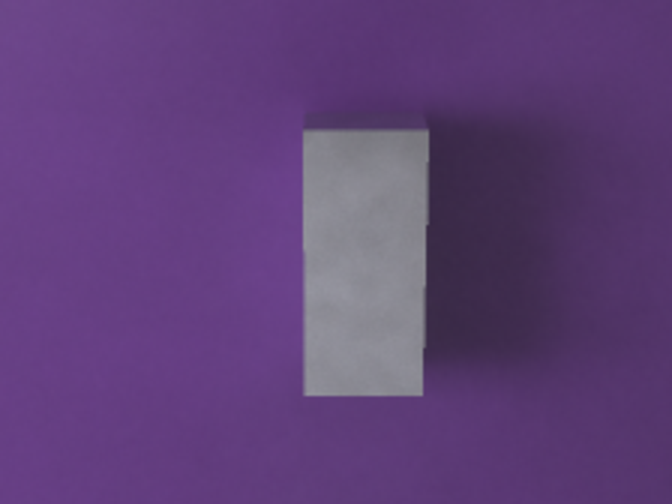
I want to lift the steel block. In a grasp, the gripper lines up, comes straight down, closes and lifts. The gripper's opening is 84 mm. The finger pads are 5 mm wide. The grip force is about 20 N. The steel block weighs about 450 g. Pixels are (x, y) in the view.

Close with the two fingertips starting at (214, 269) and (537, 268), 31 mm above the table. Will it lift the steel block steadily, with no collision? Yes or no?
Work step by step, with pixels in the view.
Way in: clear.
Between the pads: nothing. They close 7 mm short of it.
Answer: No
